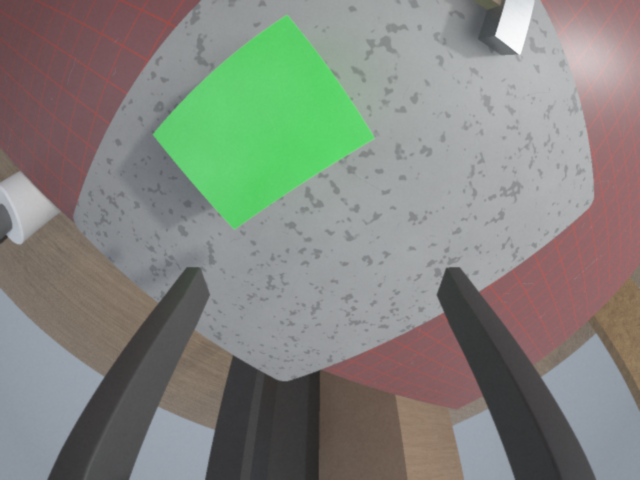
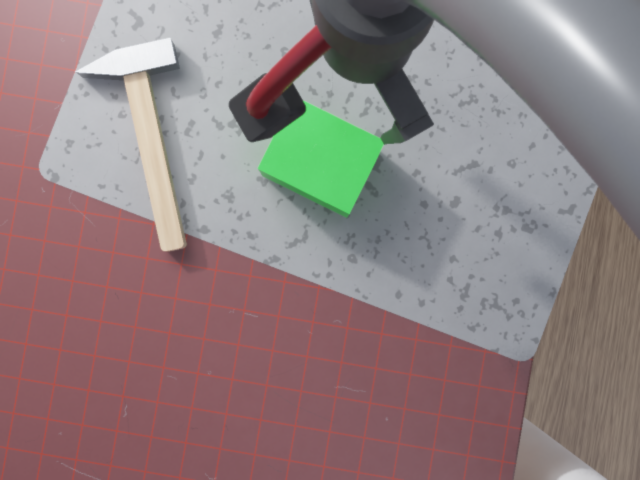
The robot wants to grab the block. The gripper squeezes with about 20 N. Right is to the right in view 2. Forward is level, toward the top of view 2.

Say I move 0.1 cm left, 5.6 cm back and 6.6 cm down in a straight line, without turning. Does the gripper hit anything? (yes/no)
yes
